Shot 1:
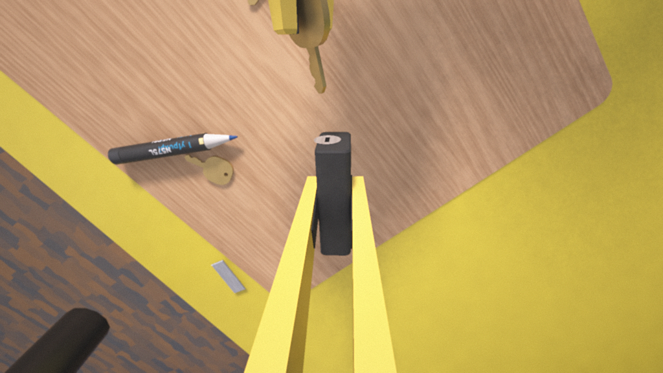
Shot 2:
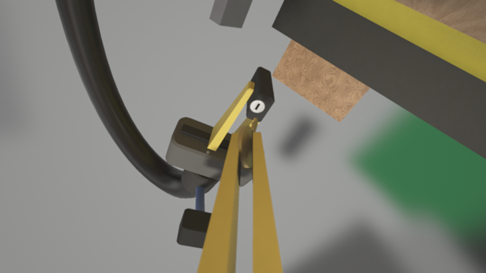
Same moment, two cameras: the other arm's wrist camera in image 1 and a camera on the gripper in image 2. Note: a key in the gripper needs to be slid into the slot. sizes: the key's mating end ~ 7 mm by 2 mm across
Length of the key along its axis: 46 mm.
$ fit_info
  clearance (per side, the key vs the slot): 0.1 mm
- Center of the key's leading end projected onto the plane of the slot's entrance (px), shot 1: (323, 138)
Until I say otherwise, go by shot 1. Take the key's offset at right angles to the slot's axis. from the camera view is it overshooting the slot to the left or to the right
to the left
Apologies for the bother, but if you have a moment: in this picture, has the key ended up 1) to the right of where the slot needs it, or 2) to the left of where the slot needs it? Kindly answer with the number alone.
2
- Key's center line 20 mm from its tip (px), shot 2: (251, 134)
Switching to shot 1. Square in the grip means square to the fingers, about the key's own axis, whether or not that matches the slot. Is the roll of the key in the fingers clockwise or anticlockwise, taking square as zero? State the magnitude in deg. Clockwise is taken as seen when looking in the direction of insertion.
Can't tell exactly from this view: somewhere between 11° clockwise and 20° anticlockwise. A closer look or another angle would help.
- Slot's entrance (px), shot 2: (257, 106)
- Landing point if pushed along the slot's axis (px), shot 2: (256, 104)
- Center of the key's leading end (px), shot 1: (321, 92)
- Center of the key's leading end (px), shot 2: (256, 118)
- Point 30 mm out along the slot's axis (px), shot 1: (324, 72)
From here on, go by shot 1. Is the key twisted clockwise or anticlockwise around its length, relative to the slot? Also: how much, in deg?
Hard to tell from this view: probably between 32° anticlockwise and 63° anticlockwise. I'd look again from closer, or from another side.
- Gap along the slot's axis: 21.5 mm
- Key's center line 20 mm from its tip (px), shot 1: (310, 44)
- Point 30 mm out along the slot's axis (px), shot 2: (257, 127)
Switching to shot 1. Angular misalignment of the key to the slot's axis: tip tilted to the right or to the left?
Right
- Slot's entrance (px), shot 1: (327, 139)
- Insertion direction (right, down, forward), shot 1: [0.03, 0.89, 0.46]
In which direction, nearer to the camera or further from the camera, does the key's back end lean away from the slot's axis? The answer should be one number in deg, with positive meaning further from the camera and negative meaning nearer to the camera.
-5
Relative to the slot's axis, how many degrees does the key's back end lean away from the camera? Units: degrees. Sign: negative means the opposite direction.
-5
